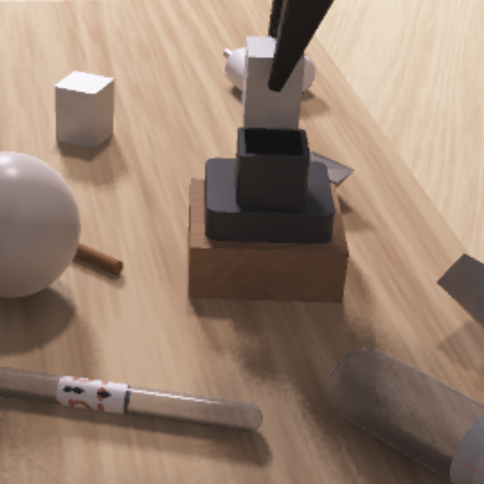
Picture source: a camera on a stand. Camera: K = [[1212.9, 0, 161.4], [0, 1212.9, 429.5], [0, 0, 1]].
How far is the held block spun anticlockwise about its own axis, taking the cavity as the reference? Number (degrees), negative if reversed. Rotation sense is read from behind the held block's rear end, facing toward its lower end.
0
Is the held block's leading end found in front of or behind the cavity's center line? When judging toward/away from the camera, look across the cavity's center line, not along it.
Behind
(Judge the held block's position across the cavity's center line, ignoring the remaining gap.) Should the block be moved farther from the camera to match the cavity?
No
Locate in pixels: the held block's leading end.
(269,117)
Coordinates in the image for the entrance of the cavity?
(273,142)
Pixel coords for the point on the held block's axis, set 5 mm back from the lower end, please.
(270,103)
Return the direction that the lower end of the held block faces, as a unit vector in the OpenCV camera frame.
[-0.03, 0.79, 0.61]
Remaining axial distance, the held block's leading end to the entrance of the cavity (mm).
4 mm
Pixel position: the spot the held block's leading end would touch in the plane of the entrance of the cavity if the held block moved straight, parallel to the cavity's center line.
(268,128)
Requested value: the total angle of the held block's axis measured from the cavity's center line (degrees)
0°
